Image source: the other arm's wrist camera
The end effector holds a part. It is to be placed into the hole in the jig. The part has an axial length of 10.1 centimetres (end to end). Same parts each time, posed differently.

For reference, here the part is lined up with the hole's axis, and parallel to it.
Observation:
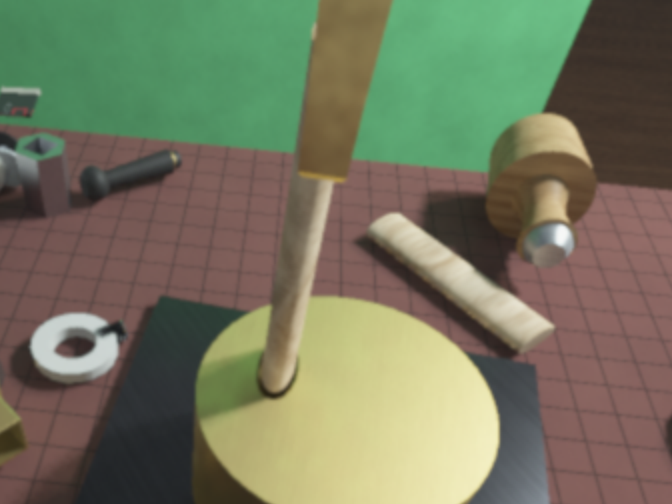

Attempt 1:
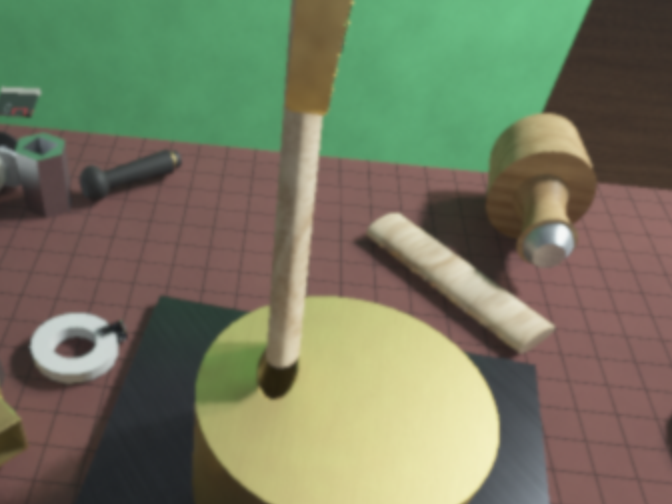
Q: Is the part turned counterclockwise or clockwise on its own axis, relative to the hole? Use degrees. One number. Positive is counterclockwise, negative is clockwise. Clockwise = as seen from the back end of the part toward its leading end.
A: 0
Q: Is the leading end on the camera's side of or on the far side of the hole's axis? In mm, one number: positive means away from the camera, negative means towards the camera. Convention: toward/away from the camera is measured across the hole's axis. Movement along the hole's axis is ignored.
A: 2
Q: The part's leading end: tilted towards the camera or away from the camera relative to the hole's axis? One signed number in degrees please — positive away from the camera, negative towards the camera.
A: -23
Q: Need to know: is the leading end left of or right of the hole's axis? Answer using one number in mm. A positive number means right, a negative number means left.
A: 1
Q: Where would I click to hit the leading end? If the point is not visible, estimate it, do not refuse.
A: [282, 352]

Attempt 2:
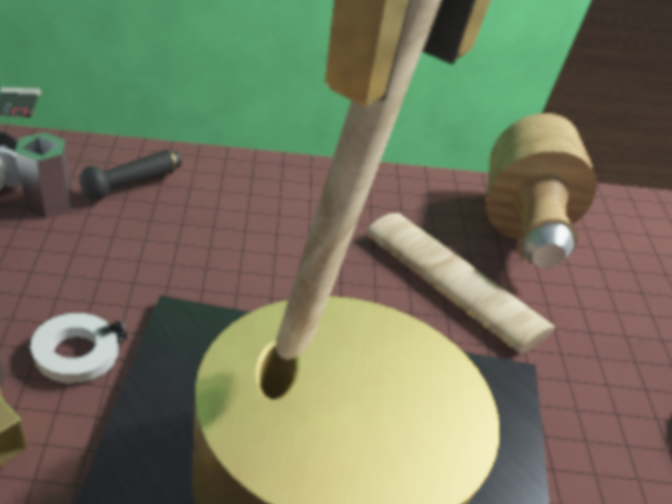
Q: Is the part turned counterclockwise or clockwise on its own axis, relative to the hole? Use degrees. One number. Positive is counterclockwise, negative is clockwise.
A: -11
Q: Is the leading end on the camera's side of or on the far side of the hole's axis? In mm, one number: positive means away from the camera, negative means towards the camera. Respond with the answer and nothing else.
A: -3
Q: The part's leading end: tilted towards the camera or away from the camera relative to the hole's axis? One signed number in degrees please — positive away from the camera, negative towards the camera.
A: -1
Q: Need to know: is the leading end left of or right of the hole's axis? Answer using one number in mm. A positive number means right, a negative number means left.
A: 4
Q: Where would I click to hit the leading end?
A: [296, 332]
